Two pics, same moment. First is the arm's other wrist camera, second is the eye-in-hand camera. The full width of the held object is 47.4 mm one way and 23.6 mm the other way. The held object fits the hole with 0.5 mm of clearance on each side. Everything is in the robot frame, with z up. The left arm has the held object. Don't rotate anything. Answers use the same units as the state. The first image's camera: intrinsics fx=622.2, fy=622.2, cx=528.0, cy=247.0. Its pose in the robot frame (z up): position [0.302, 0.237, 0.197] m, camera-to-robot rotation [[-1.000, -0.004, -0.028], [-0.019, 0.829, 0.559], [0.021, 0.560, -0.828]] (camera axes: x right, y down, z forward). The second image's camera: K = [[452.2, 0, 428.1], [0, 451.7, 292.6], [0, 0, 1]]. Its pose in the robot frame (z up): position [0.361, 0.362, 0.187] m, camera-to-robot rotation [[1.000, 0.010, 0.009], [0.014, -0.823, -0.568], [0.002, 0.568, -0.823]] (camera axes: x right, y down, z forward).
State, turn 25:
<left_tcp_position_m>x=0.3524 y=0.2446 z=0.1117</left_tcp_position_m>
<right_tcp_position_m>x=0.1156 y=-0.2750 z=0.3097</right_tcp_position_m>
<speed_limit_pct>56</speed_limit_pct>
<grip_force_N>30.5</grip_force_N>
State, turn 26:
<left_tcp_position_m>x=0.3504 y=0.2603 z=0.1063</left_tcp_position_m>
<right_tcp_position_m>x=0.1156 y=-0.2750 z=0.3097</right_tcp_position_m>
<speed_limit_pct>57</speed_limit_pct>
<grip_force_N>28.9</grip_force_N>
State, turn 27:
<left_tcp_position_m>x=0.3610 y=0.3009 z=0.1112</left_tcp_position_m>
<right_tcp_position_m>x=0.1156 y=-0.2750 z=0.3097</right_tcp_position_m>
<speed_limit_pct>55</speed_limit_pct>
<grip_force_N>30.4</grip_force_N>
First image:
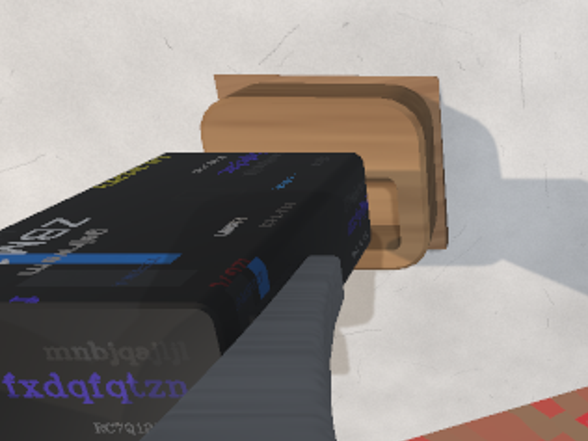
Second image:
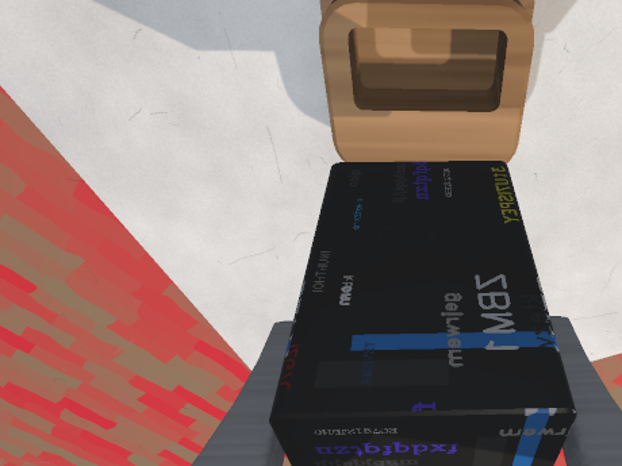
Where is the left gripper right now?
x=0.3610 y=0.3009 z=0.1112
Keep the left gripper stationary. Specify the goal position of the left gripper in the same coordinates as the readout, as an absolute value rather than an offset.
x=0.3610 y=0.3009 z=0.1112
